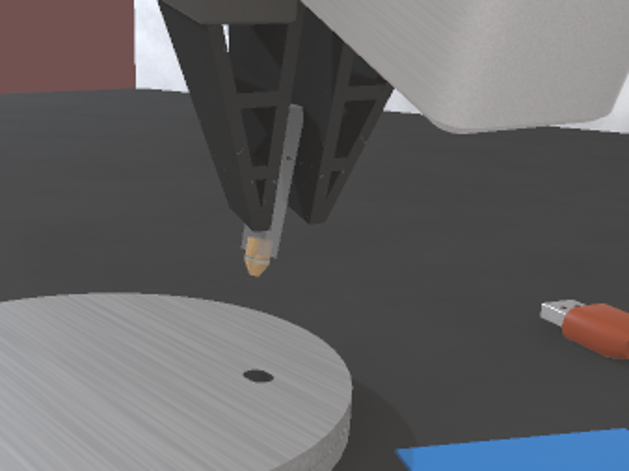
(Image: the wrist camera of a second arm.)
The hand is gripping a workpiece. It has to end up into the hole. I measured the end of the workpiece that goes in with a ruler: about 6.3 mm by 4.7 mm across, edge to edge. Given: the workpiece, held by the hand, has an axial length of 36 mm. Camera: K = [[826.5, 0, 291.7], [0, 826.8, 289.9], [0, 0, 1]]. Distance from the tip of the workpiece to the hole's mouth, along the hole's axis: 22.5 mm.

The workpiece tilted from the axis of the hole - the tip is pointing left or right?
left
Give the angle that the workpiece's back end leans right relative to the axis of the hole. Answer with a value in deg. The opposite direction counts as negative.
9
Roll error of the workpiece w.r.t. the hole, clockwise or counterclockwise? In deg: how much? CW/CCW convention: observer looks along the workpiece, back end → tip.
Hard to tell from this view: somewhere between 40° clockwise and 10° clockwise. A closer look or another angle would help.
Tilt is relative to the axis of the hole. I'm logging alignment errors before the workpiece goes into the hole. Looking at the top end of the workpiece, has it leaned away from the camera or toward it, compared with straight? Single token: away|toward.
away
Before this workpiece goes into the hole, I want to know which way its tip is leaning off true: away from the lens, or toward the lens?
Toward the lens
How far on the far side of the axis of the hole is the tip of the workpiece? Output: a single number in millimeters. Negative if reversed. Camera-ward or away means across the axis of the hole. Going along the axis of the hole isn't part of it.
1.7
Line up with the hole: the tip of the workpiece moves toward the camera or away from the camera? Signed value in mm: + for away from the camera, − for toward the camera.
-1.7
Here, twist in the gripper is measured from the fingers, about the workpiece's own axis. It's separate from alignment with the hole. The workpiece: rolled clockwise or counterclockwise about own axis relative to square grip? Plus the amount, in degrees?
Can't tell exactly from this view: probably between 16° clockwise and 14° counterclockwise. I'd look again from closer, or from another side.
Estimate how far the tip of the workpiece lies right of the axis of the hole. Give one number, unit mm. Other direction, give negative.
-1.5
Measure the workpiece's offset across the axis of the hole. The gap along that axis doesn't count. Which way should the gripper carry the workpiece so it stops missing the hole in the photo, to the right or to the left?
It should carry it to the right.
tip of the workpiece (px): (254, 275)
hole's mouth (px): (258, 376)
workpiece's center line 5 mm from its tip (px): (258, 252)
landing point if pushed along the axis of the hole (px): (251, 372)
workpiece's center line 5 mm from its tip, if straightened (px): (254, 252)
